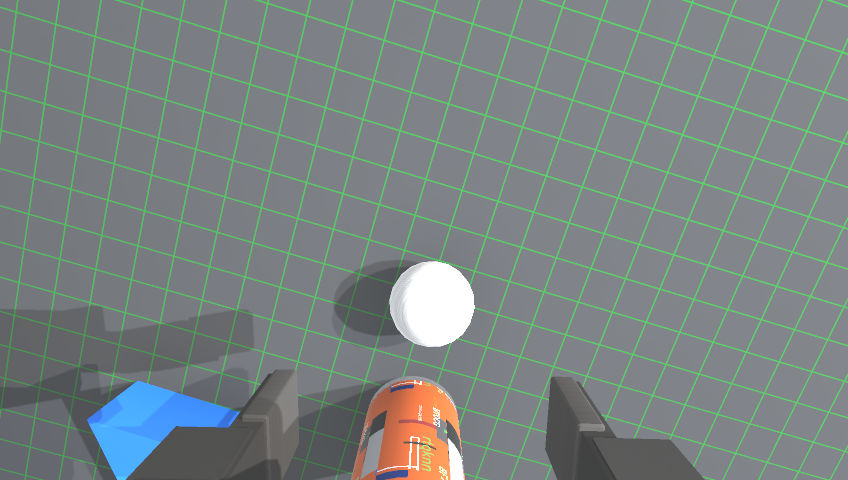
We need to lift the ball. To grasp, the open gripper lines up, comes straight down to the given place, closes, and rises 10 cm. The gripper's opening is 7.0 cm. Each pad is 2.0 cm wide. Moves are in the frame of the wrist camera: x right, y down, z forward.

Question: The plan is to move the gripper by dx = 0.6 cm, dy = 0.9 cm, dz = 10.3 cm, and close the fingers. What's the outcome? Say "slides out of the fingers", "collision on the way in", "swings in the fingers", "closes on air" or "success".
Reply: slides out of the fingers

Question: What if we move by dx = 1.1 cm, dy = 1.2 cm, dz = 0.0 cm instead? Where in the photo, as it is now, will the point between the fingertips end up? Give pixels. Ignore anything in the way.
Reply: (463, 452)

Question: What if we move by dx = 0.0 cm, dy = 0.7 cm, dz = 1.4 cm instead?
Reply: (422, 417)

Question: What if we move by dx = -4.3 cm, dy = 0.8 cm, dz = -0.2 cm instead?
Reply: (268, 440)

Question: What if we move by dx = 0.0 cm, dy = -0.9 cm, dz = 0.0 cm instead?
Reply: (422, 379)

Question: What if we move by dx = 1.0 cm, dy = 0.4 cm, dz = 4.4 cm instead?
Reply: (449, 376)

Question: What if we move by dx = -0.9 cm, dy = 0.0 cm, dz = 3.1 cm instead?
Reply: (398, 376)
